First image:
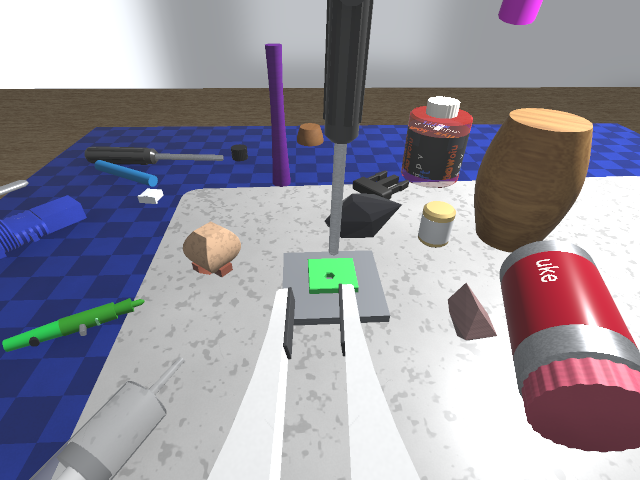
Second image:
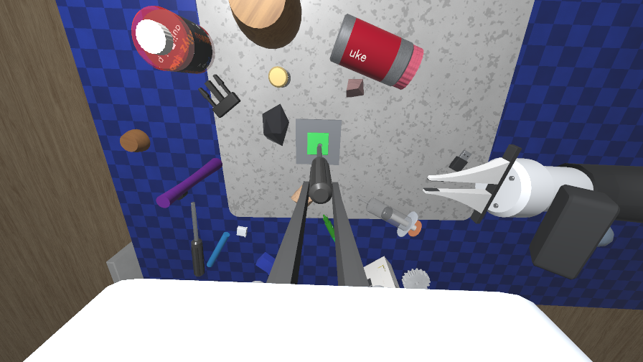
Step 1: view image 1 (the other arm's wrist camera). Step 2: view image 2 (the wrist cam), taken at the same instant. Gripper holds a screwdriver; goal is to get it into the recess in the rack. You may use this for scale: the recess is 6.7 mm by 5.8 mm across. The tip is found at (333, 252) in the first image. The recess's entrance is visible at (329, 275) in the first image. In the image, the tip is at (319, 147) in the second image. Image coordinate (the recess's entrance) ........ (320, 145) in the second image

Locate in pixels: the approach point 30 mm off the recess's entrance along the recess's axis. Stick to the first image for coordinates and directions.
(330, 238)

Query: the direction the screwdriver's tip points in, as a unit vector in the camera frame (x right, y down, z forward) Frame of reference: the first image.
[-0.03, 0.79, 0.61]

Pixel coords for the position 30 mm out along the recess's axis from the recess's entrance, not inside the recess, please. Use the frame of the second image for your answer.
(319, 151)

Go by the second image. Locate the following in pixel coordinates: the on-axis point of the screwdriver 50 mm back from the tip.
(319, 157)

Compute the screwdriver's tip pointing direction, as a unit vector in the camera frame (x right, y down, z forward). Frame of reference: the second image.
[0.00, -0.35, 0.94]

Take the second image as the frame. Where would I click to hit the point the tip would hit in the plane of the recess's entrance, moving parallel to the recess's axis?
(319, 144)

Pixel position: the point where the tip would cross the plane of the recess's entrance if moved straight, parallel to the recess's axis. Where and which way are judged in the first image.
(332, 274)

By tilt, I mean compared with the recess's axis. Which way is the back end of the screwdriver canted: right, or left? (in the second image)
It's canted right.

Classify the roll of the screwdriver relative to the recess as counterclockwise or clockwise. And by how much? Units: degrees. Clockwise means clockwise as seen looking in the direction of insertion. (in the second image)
Can't tell exactly from this view: probably between 53° clockwise and 17° clockwise. I'd look again from closer, or from another side.

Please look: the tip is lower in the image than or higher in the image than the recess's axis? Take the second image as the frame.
higher

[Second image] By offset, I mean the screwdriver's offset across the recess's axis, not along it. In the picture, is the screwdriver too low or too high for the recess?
It's too high in the picture.

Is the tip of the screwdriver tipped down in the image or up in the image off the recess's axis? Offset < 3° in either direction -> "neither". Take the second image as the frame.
neither

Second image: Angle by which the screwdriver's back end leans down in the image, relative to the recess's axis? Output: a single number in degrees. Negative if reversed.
-1

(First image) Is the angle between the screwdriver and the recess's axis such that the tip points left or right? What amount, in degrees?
left, 1°
